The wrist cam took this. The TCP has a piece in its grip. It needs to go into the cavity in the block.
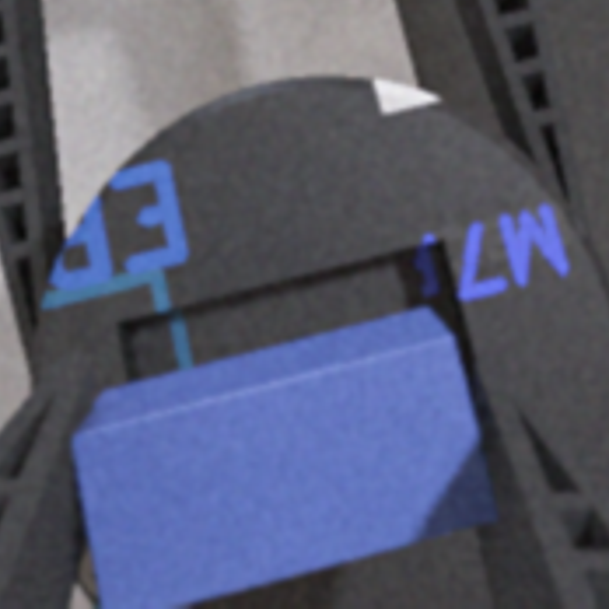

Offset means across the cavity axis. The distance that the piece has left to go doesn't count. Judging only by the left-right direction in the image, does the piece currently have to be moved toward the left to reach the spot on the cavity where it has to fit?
No
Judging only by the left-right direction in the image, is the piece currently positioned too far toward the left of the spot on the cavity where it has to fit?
Yes
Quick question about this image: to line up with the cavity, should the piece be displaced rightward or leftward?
It should be displaced rightward.
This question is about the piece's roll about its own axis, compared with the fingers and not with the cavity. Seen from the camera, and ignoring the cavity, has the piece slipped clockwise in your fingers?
No
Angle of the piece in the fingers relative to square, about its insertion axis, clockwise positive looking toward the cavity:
-15°
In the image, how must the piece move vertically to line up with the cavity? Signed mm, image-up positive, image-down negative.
+0.9 mm
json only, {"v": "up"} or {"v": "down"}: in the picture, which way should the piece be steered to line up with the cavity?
{"v": "up"}
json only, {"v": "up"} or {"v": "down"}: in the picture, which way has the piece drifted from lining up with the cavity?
{"v": "down"}
